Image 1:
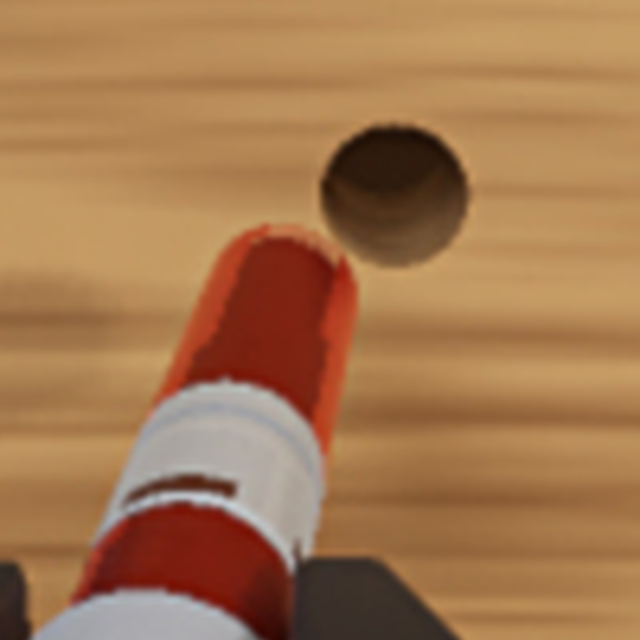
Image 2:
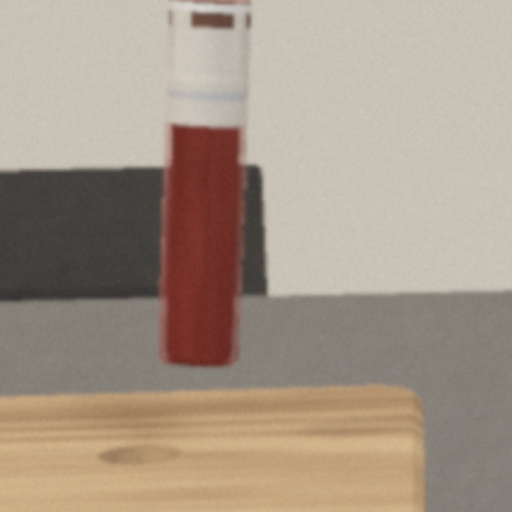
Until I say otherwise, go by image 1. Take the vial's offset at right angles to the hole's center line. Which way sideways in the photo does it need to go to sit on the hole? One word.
right
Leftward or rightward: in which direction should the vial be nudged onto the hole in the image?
Rightward
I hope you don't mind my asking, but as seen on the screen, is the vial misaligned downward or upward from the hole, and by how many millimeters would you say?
Downward, 6.2 mm
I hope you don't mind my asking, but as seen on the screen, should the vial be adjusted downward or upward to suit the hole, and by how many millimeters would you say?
Upward, 6.2 mm
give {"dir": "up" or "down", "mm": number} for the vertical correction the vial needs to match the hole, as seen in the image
{"dir": "up", "mm": 6.2}
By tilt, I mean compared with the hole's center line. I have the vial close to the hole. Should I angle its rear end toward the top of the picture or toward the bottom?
Top
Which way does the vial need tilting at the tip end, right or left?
Left
